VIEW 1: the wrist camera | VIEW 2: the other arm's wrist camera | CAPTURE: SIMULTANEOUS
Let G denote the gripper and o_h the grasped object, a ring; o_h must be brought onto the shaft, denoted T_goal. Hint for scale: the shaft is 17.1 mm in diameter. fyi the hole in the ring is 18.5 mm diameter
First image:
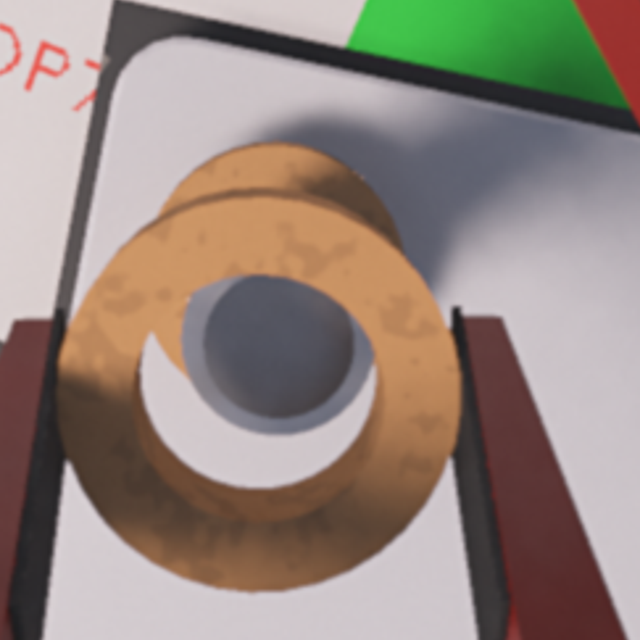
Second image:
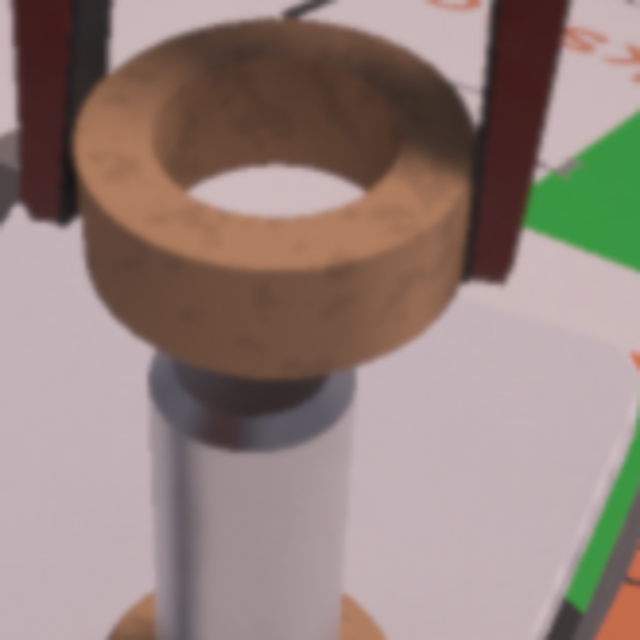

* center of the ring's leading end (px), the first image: (258, 373)
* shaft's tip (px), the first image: (279, 344)
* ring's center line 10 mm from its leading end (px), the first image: (258, 398)
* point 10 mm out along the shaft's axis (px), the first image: (280, 365)
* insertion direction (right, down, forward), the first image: [-0.01, -0.19, 0.98]
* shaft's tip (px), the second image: (252, 358)
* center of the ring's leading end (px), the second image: (276, 243)
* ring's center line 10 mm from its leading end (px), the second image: (276, 138)
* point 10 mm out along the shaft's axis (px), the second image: (252, 263)
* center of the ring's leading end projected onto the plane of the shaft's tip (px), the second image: (274, 358)
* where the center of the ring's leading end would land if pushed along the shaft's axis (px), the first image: (258, 348)
